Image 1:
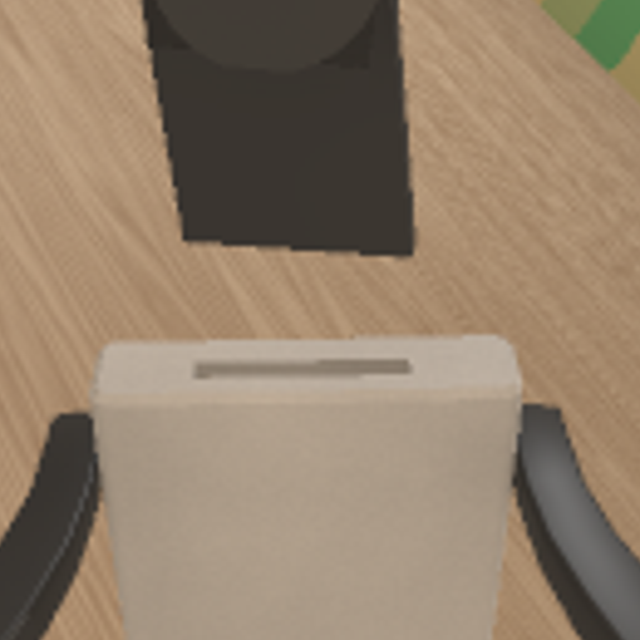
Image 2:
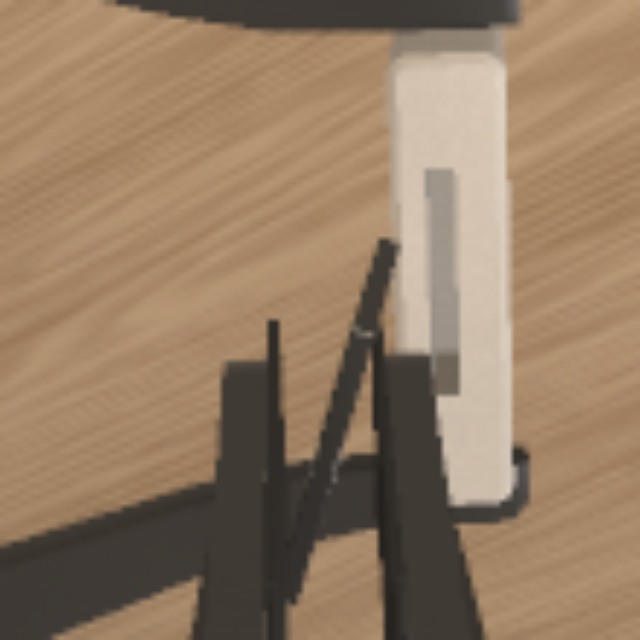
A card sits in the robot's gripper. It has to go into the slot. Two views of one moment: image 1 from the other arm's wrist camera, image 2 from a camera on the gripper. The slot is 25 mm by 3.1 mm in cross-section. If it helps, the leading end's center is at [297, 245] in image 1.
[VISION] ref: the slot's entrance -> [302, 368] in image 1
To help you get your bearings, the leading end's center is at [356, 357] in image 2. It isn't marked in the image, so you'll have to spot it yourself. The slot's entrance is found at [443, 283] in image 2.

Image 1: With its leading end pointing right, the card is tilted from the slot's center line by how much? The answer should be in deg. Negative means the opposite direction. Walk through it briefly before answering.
Leading end at [297, 245]
10 mm back along its center line: [286, 158]
If it were straight, that would be at [295, 156]
The difference has a component of 9.0 px left
At about 10.36 px/mm, that's 9.0 / 10.36 = 0.9 mm
Its rear end leans asin(0.9 / 10) = 5° that way, so its leading end points right
Answer: 5

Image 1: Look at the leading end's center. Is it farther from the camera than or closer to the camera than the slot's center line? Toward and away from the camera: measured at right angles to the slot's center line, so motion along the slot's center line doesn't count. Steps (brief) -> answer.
Image 1: leading end at [297, 245], slot at [302, 368]
Image 2: leading end at [356, 357], slot at [443, 283]
Let g be the gap along the axis, d the offset away from image 1's camera, and s the offset to the right in image 1
s ≈ -0.3 mm
In image 1 it looks 12.4 mm out along the axis: 0.81 g + 0.59 d = 12.4
In image 2 it looks -8.0 mm across the axis (right is positive): 1.0 d + 0.07 s = -8.0
Solving: g = 21.1 mm, d = -8.0 mm
Answer: closer

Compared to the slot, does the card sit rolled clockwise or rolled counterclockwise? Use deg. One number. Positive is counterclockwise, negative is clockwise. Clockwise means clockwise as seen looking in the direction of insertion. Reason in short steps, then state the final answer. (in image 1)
Across its leading end, its midline runs from [187, 237] to [413, 253]
Matched to the slot, that would run from [179, 256] to [416, 234]
So it's rolled about 17° clockwise
Answer: -17

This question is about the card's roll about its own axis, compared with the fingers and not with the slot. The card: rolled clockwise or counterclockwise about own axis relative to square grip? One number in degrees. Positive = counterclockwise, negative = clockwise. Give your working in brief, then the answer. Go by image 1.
Across its leading end, its midline runs from [187, 237] to [413, 253]
Square in the fingers, that would run from [179, 257] to [416, 234]
So it's rolled about 18° clockwise
Answer: -18
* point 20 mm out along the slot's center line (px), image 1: [299, 216]
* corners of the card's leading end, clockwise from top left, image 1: [190, 232], [416, 248], [411, 259], [183, 243]
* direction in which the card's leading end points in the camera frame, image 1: [0.13, 0.84, 0.52]
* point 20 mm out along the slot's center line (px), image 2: [440, 354]
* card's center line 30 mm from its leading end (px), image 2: [325, 461]
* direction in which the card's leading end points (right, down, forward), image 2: [0.05, -0.12, 0.99]
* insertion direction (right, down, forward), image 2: [0.01, -0.21, 0.98]
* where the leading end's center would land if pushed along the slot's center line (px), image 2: [366, 283]
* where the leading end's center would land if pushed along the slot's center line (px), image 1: [300, 411]
